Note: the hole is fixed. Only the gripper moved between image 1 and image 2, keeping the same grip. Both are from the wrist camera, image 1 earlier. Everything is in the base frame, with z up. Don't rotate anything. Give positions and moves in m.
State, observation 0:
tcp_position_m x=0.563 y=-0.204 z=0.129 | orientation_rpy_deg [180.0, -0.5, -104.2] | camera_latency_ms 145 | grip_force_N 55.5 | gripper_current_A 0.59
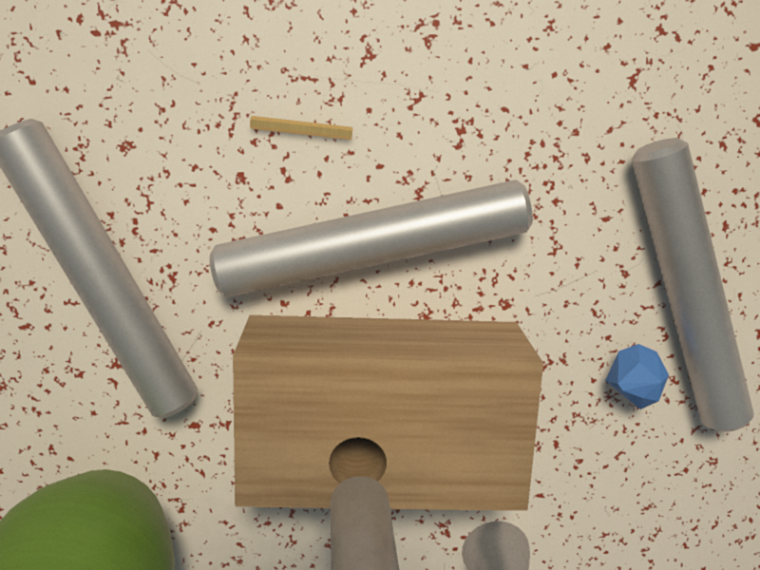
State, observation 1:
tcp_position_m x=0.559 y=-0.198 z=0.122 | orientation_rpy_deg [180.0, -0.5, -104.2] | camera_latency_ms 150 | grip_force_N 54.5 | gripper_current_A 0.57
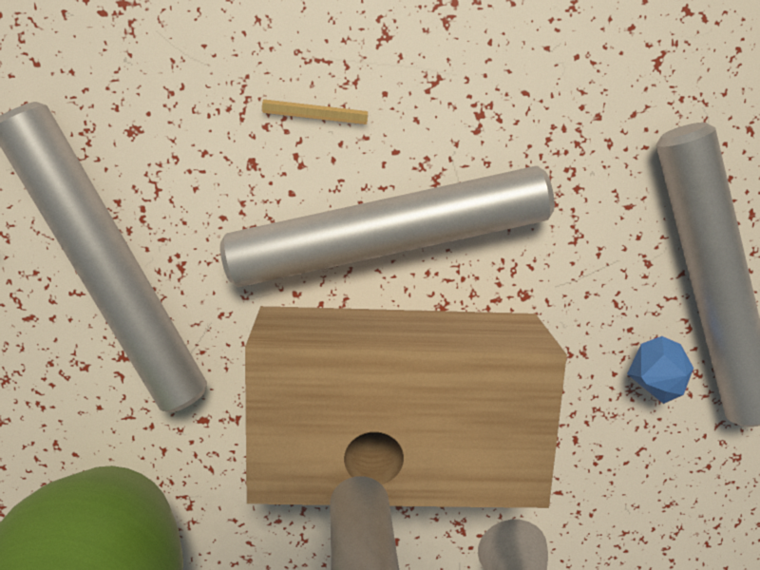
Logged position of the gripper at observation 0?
x=0.563 y=-0.204 z=0.129

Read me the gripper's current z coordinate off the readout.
0.122 m
